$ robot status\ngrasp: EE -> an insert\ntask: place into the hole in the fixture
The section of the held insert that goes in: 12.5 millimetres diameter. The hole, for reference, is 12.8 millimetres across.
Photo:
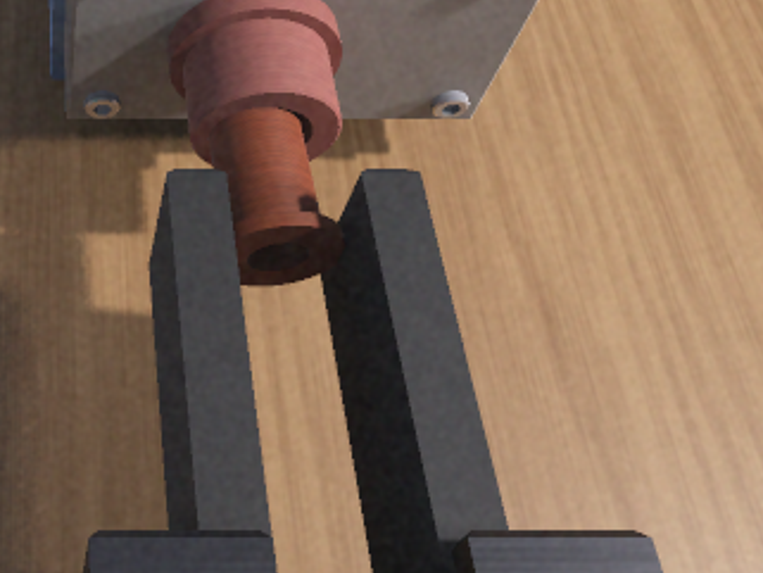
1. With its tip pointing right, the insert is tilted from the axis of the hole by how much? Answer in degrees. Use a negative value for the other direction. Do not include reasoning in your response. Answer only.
-2
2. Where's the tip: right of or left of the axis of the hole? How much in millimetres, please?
1.5 mm left
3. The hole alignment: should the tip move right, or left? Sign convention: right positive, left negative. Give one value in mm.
1.5
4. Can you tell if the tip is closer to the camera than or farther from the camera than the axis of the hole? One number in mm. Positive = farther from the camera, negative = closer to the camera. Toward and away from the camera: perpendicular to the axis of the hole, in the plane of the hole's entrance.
-3.1
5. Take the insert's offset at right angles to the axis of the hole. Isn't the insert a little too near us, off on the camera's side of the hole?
Yes
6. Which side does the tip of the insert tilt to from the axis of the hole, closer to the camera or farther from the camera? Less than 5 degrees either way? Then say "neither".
neither
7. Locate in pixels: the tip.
[254, 133]
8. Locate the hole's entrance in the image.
[265, 135]
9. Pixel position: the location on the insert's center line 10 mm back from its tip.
[266, 197]
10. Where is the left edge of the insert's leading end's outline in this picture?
[208, 141]
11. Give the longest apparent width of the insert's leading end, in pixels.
93
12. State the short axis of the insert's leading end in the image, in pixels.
48
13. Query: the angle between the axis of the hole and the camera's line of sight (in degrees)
56
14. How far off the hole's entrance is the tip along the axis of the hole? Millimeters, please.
1.5 mm
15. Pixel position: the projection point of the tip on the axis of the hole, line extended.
[267, 144]
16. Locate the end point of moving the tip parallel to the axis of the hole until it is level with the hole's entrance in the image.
[253, 124]
